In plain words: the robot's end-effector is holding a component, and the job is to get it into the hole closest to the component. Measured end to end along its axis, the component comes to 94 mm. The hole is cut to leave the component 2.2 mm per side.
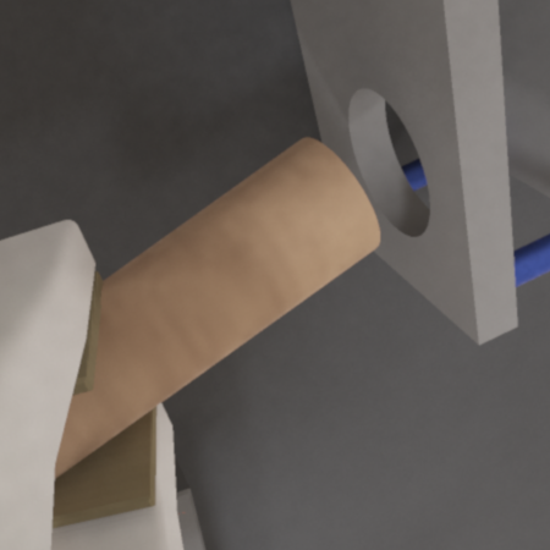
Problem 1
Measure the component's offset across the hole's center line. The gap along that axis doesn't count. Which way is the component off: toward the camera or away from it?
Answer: Toward the camera, 4.6 mm.

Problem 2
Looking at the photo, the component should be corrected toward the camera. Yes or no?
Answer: No

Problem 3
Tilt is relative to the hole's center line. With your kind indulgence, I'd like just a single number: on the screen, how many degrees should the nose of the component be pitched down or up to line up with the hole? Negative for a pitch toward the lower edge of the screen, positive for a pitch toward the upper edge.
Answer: -10°

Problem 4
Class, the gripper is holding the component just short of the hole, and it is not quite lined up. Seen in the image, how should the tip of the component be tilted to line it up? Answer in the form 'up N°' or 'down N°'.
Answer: down 10°

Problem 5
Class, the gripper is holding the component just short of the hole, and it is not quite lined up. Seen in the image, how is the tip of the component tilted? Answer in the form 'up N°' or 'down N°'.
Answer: up 10°

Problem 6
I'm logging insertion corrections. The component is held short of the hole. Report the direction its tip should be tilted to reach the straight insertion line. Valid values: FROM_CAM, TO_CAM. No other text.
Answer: TO_CAM
